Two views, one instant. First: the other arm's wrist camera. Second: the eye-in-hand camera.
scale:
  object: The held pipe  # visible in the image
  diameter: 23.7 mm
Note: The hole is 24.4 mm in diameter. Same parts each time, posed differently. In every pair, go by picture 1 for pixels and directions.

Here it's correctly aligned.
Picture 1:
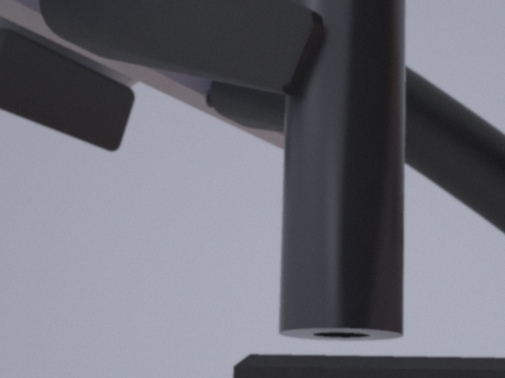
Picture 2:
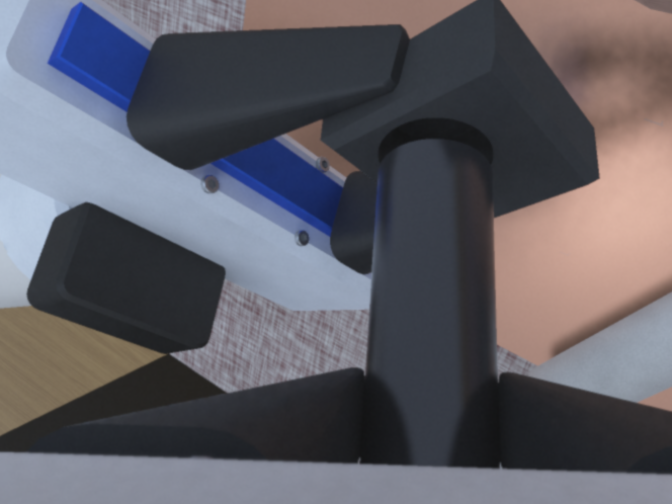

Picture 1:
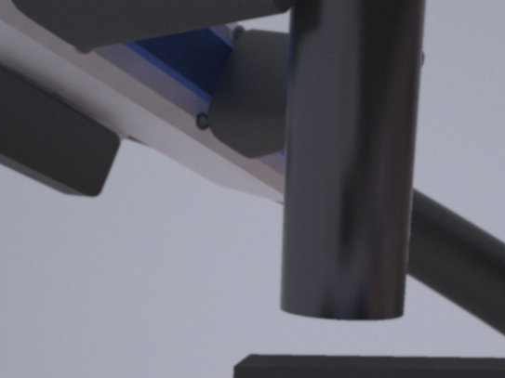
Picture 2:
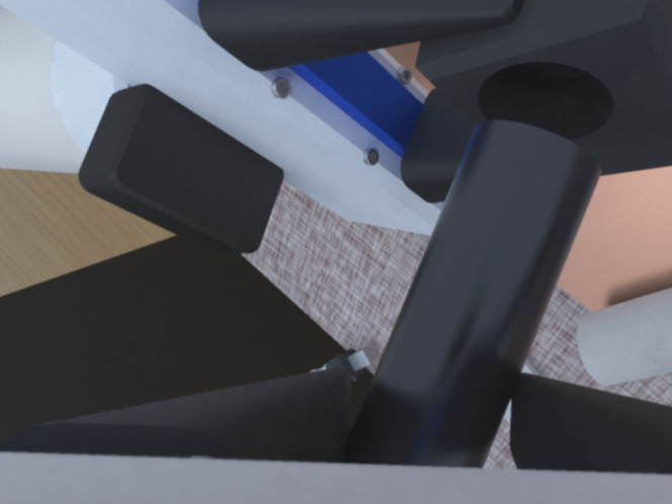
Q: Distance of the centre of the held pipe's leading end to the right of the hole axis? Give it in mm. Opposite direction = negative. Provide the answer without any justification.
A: 0.1
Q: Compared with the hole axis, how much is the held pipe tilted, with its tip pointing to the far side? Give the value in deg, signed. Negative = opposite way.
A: 16
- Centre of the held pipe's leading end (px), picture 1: x=342, y=310

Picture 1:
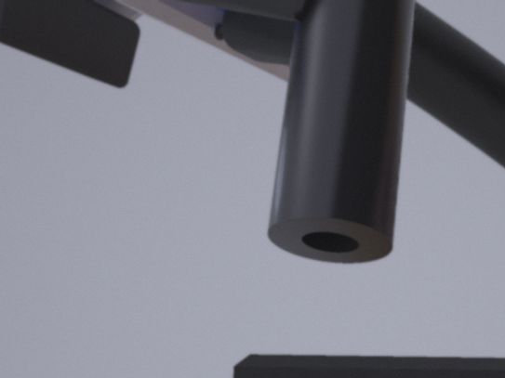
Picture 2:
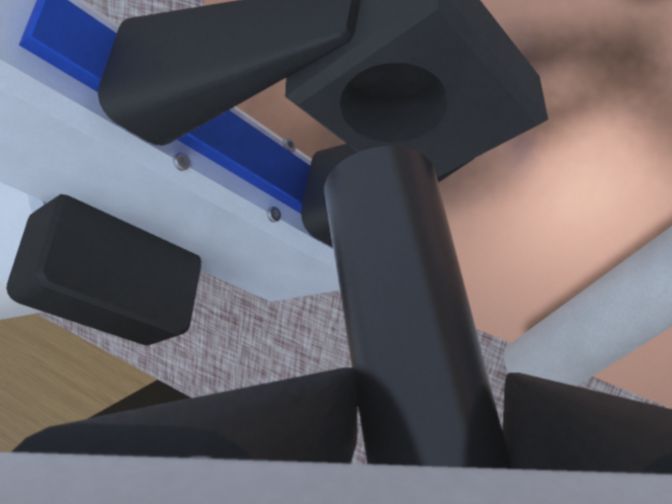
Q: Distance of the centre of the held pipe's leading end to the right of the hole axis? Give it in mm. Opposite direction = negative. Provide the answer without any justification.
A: -2.4
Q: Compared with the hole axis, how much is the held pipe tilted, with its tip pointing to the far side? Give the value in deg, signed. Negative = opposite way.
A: -6
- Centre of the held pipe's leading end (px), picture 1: x=330, y=242

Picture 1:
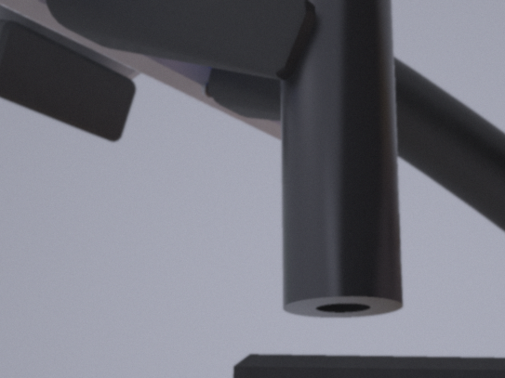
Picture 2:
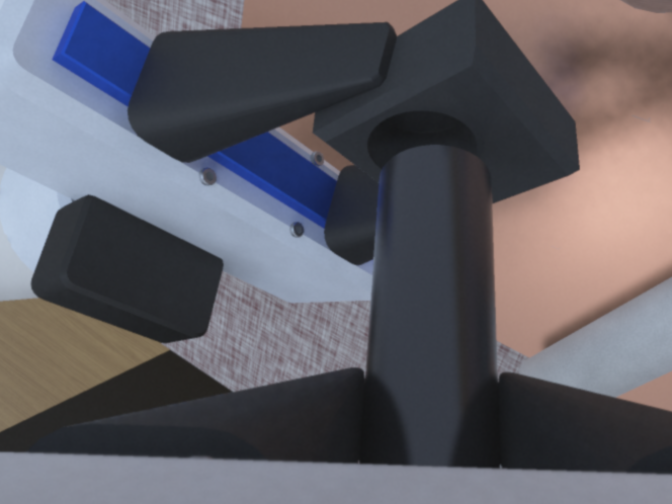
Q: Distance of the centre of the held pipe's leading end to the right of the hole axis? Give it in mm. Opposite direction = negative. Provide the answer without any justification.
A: 0.3
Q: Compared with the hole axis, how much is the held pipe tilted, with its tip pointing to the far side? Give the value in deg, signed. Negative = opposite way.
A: -2
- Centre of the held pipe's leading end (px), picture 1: x=343, y=308
